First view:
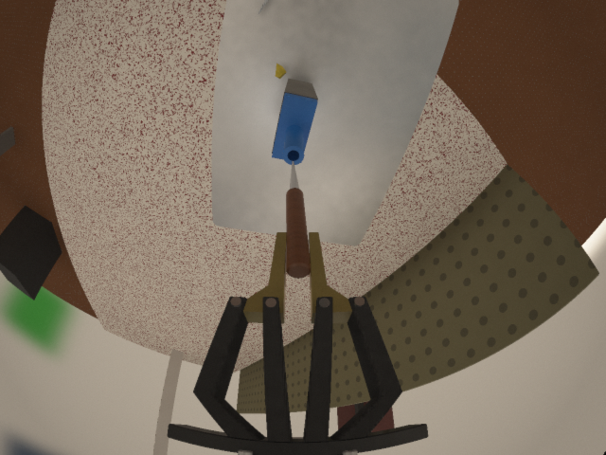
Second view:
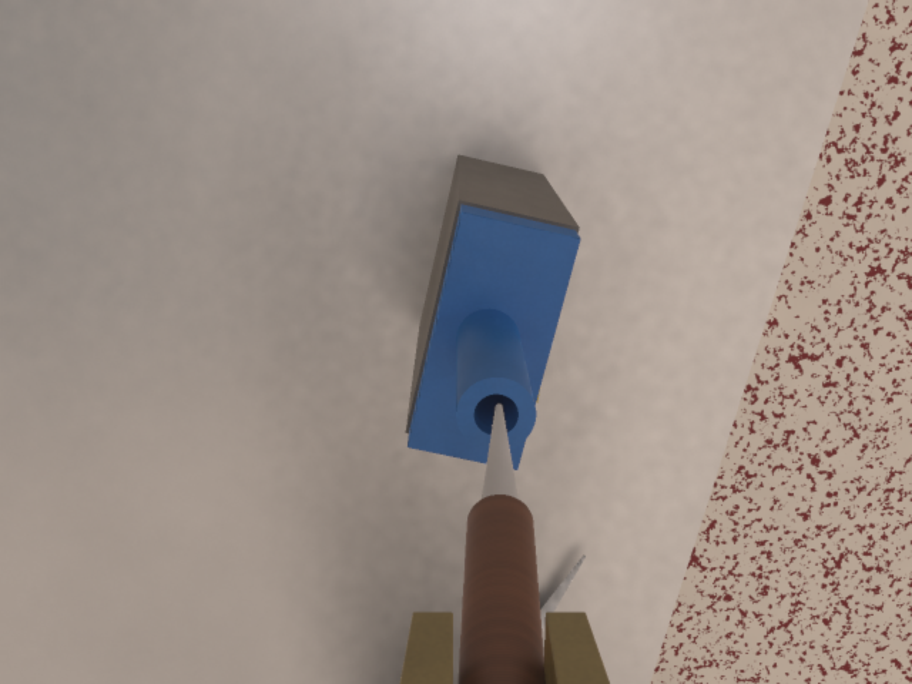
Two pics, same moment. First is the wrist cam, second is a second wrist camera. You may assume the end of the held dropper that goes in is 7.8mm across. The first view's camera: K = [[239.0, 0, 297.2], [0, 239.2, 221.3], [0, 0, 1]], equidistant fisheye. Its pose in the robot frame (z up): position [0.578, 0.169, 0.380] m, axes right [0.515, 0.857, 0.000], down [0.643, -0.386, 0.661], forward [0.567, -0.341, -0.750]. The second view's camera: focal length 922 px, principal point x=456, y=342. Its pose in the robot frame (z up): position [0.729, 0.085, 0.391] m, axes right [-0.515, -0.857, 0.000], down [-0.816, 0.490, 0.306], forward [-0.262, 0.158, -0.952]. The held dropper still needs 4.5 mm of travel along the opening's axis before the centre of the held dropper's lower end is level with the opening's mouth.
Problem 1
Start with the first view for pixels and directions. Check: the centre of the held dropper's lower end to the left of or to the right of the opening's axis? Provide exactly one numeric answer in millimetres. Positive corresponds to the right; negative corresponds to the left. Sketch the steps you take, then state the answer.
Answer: Tip at x=292, y=161, opening at x=293, y=155
Gap along the axis ≈ 4.5 mm
Pushed straight in, it lands at x=293, y=159
Its miss has a component of 0.2 px to the left
Scale that way ≈ 1.15 px/mm
Offset = 0.2 / 1.15 = 0.2 mm
Answer: -0.2
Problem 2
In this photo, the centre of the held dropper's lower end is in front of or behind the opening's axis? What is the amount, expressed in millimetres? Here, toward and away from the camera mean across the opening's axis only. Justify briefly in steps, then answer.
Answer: The first view: tip at x=292, y=161, opening at x=293, y=155
The second view: tip at x=498, y=406, opening at x=496, y=415
Let g be the gap along the axis, d the offset away from the first view's camera, and s the offset to the right in the first view
s ≈ -0.2 mm
In the first view it looks 5.4 mm out along the axis: 0.43 g + 0.9 d = 5.4
In the second view it looks -1.8 mm out along the axis: 0.38 g - 0.91 d - 0.14 s = -1.8
Solving: g = 4.5 mm, d = 3.9 mm
Answer: 3.9 mm behind
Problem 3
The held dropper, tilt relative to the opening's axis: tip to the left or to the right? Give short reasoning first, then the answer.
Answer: Tip at x=292, y=161
50 mm back along its center line: x=294, y=193
If it were straight, that would be at x=291, y=195
The difference has a component of 2.8 px to the right
At about 1.46 px/mm, that's 2.8 / 1.46 = 1.9 mm
Its rear end leans asin(1.9 / 50) = 2° that way, so its tip points to the left
Answer: Left
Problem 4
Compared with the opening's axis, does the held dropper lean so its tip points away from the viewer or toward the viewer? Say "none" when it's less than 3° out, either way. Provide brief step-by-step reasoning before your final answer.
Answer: Tip at x=292, y=161
50 mm back along its center line: x=294, y=193
If it were straight, that would be at x=291, y=195
The difference has a component of 1.5 px toward the viewer
At about 1.19 px/mm, that's 1.5 / 1.19 = 1.3 mm
Its rear end leans asin(1.3 / 50) = 1° that way, so its tip points away from the viewer
Answer: none
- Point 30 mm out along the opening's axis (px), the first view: x=292, y=172
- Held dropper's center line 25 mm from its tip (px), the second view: x=499, y=455
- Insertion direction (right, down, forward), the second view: [0.00, -0.31, 0.95]
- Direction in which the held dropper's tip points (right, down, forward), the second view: [0.04, -0.33, 0.94]
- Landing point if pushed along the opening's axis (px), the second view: x=498, y=399
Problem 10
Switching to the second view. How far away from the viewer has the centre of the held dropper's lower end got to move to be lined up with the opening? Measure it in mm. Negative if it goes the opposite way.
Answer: 3.8
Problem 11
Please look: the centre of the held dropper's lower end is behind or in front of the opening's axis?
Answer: In front
